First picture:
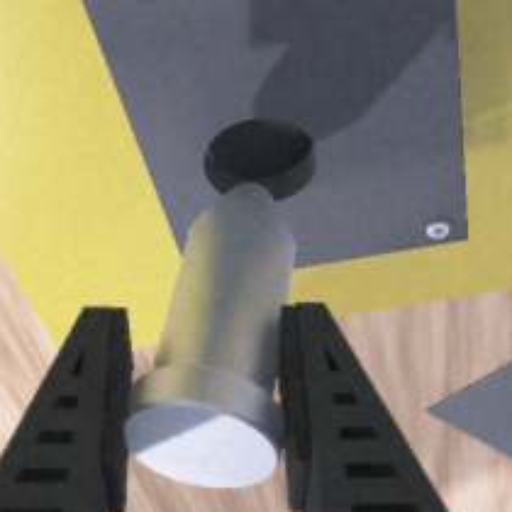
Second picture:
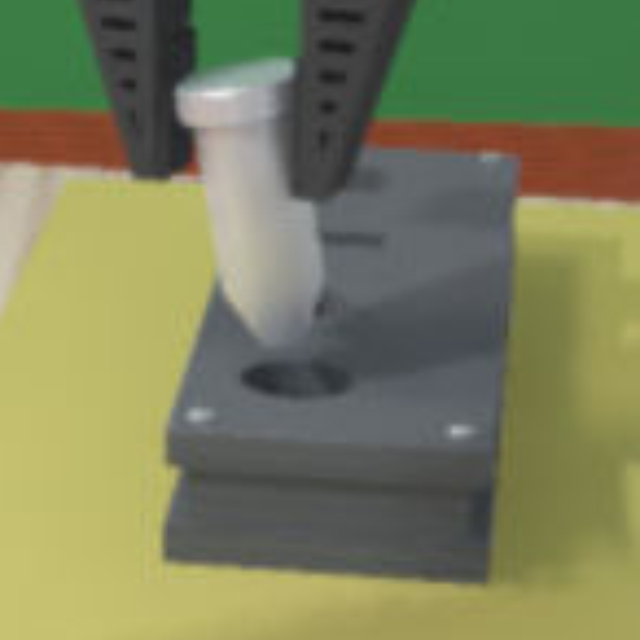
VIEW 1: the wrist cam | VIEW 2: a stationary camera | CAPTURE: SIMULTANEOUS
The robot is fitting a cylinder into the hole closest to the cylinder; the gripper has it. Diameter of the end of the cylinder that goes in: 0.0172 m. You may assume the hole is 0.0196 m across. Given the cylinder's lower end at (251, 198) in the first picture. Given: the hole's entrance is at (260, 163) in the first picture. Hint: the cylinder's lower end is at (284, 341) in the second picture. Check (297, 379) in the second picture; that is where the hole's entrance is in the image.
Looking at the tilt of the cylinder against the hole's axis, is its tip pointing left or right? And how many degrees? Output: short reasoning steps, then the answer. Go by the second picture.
Tip at (284, 341)
30 mm back along its center line: (254, 171)
If it were straight, that would be at (289, 170)
The difference has a component of 35.3 px left
At about 6.0 px/mm, that's 35.3 / 6.0 = 5.9 mm
Its rear end leans asin(5.9 / 30) = 11° that way, so its tip points right
Answer: Right, 11 degrees

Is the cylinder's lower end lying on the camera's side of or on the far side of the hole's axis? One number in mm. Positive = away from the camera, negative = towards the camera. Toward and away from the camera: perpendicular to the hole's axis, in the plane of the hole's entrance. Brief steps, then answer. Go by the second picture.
The second picture: tip at (284, 341), hole at (297, 379)
The first picture: tip at (251, 198), hole at (260, 163)
Let g be the gap along the axis, d the offset away from the second picture's camera, and s the offset to the right in the second picture
s ≈ -2.3 mm
In the second picture it looks 6.1 mm out along the axis: 0.95 g + 0.32 d = 6.1
In the first picture it looks 5.7 mm out along the axis: 0.67 g - 0.73 d - 0.15 s = 5.7
Solving: g = 6.8 mm, d = -1.1 mm
Answer: -1.1
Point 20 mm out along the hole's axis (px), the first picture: (268, 249)
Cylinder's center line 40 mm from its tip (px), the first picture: (207, 405)
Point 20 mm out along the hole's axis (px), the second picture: (300, 266)
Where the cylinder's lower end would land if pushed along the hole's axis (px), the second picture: (283, 380)
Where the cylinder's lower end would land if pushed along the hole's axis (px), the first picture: (249, 170)
